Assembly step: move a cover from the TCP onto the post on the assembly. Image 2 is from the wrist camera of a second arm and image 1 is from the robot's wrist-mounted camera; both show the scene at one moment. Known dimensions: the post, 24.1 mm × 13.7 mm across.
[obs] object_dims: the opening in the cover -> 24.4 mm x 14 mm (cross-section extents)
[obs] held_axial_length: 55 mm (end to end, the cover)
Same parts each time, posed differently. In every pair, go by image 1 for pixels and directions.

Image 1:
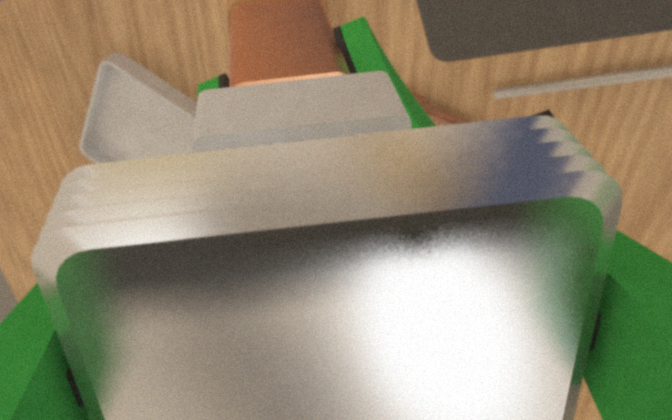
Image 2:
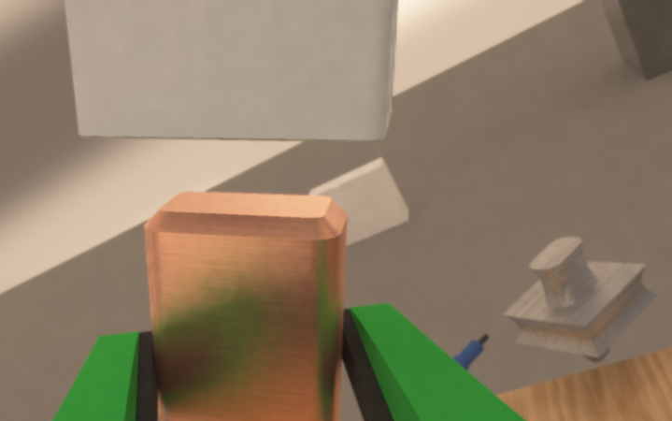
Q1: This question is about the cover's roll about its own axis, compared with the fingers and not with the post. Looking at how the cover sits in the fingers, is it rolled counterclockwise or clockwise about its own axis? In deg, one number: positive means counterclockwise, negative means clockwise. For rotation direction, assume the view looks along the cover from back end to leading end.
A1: 0

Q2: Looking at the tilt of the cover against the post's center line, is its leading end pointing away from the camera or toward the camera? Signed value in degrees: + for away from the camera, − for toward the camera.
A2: 0

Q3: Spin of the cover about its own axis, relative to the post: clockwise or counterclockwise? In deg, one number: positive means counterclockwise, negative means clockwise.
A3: 0
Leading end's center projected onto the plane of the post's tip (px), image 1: [293, 114]

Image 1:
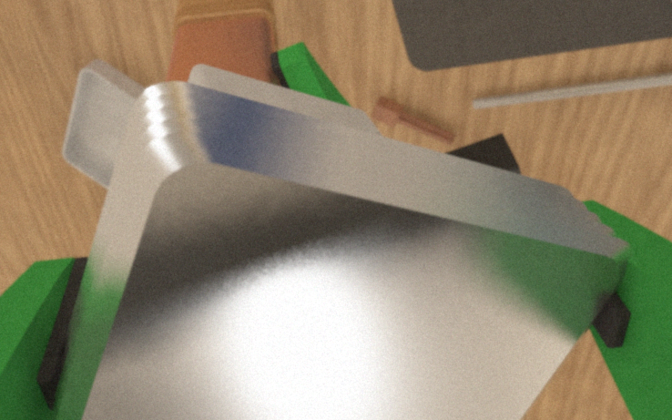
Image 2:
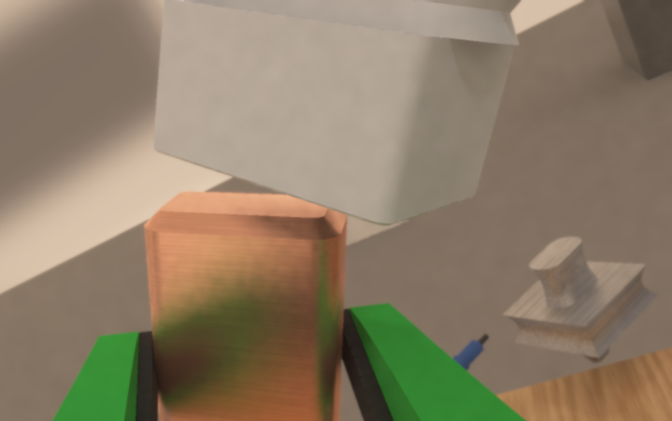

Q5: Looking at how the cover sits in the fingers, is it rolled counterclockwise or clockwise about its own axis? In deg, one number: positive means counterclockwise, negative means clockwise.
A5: -26

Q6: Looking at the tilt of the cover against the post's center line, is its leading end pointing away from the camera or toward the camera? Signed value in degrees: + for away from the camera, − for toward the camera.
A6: 2

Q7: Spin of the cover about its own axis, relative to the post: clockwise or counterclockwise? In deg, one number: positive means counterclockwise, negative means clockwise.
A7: -26
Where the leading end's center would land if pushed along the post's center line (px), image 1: [262, 134]

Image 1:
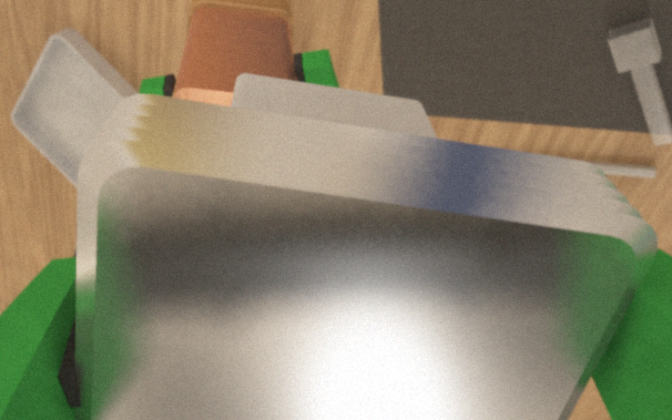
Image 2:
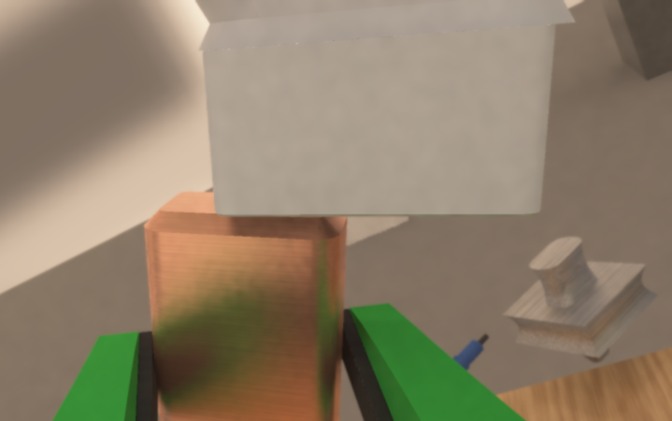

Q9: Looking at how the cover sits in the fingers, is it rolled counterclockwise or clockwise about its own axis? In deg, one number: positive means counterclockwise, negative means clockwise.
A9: -15

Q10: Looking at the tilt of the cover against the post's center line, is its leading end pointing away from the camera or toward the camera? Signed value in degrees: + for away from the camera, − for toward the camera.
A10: 2

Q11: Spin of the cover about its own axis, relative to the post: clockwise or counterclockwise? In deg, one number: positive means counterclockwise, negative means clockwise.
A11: -1
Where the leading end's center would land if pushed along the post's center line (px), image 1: [318, 140]

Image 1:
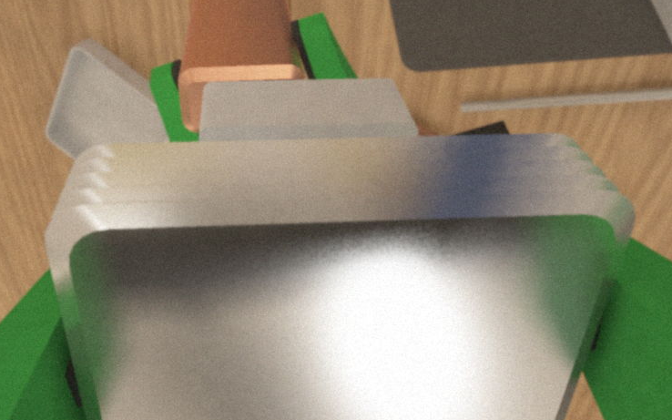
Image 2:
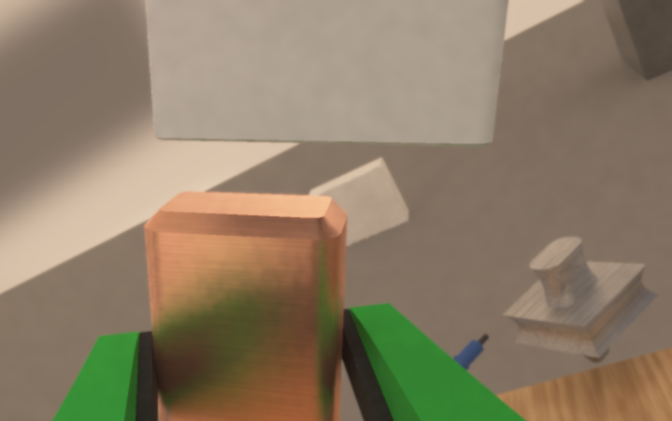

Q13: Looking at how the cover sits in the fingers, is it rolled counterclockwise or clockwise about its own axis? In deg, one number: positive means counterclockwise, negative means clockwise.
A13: -6

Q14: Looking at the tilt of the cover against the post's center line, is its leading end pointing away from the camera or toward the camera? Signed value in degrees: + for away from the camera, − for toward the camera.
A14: 0

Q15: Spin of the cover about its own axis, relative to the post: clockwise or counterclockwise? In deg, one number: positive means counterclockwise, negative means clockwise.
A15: -1
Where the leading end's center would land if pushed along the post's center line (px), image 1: [294, 113]
